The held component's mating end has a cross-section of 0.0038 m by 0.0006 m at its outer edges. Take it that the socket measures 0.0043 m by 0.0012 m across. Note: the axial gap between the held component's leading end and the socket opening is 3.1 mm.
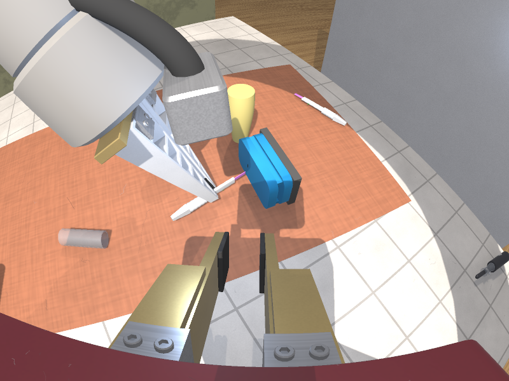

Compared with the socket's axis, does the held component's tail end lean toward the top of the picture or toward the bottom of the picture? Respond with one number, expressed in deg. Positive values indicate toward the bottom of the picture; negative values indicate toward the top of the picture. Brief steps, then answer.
Tip at x=245, y=172
50 mm back along its center line: x=197, y=202
If it were straight, that would be at x=191, y=190
The difference has a component of 13.2 px toward the bottom of the picture
At about 1.2 px/mm, that's 13.2 / 1.2 = 11.0 mm
Its tail end leans asin(11.0 / 50) = 13° that way, so its tip points toward the top of the picture
Final answer: 13
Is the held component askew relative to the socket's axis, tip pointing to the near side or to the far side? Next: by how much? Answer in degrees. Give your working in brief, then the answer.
If it were straight, the held component would be seen about 75° from end-on
It's seen about 66° from end-on
Its tail end leans 75 - 66 = 9° to the near side, so its tip points to the far side
Final answer: 9° to the far side
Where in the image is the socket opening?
x=247, y=165
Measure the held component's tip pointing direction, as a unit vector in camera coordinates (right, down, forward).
[0.76, -0.51, 0.40]
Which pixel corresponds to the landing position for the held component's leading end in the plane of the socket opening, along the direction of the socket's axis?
x=248, y=171
